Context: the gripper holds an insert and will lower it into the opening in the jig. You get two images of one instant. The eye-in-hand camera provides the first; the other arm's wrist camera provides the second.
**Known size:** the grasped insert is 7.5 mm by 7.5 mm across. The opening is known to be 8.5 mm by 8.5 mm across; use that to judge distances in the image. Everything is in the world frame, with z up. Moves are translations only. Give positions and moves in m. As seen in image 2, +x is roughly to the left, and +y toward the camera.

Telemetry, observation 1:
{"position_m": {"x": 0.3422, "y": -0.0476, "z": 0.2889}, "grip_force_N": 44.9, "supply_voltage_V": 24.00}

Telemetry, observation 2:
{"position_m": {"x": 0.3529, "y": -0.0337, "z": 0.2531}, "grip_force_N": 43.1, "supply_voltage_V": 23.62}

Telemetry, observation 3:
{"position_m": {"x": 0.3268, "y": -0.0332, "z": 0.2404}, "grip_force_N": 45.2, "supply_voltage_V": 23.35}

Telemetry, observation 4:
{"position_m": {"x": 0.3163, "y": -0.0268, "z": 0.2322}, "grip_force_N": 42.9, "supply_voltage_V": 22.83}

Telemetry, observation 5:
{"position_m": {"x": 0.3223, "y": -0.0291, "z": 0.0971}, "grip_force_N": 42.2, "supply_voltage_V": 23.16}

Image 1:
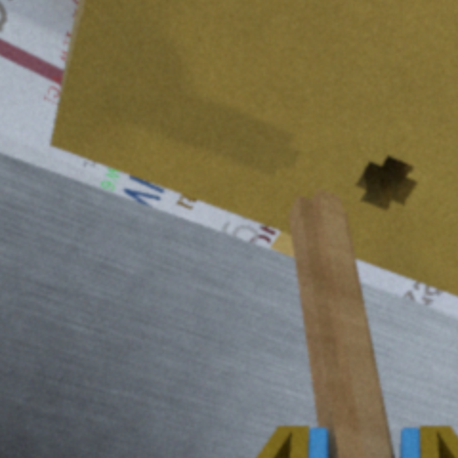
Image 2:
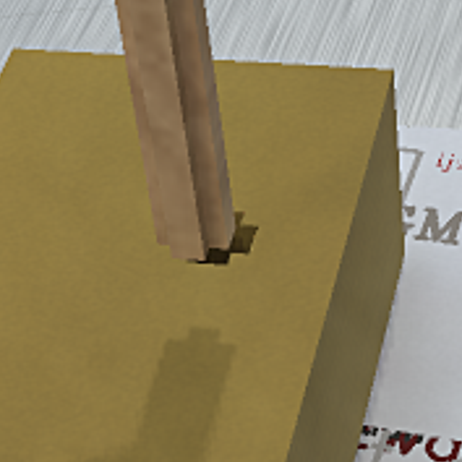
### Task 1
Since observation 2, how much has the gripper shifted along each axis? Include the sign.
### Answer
{"x": -0.0306, "y": 0.0046, "z": -0.1560}
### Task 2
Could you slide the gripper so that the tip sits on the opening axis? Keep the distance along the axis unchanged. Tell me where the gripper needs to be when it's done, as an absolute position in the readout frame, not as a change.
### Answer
{"x": 0.3219, "y": -0.0409, "z": 0.0971}
